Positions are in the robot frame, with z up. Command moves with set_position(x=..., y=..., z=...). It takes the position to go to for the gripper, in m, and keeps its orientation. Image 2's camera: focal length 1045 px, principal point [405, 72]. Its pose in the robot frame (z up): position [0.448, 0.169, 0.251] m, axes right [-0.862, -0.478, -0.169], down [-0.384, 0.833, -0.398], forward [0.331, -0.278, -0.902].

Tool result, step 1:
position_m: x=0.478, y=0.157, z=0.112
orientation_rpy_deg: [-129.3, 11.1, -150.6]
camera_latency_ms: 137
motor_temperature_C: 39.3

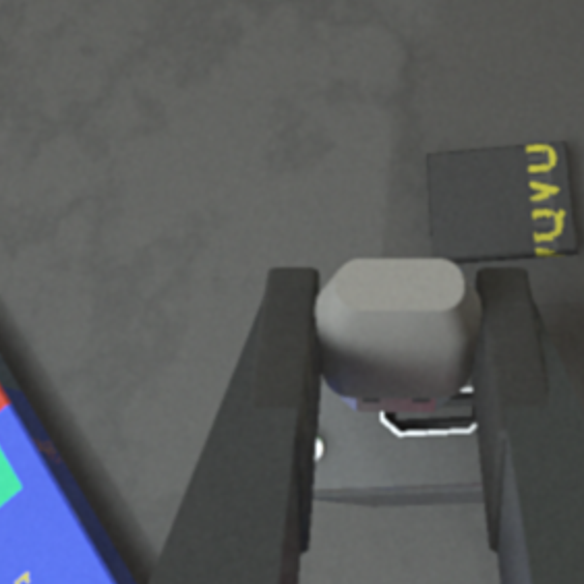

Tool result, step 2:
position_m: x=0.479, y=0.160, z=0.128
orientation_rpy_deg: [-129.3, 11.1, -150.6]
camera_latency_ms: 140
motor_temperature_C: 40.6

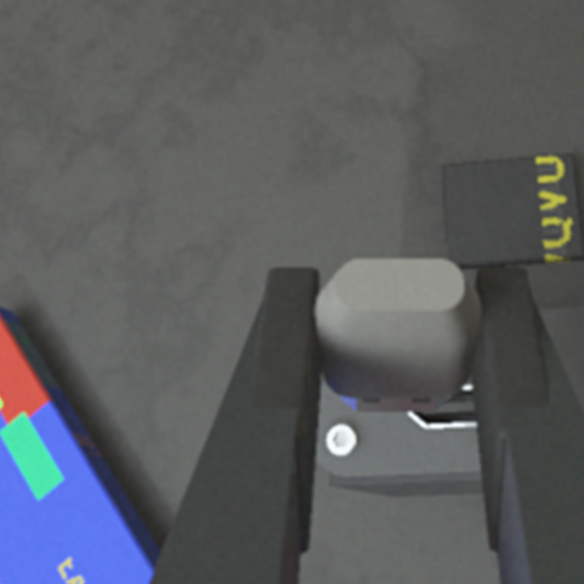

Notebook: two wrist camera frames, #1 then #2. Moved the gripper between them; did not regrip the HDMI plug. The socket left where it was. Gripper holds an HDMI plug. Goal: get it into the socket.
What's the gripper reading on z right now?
0.128 m
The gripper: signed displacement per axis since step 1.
x=0.001, y=0.003, z=0.016
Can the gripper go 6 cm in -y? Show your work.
Now at x=0.479, y=0.160, z=0.128
Move by x=0.000, y=-0.060, z=0.000
x: 0.479 + 0.000 = 0.479
y: 0.160 - 0.060 = 0.100
z: 0.128 + 0.000 = 0.128
Final answer: set_position(x=0.479, y=0.100, z=0.128)
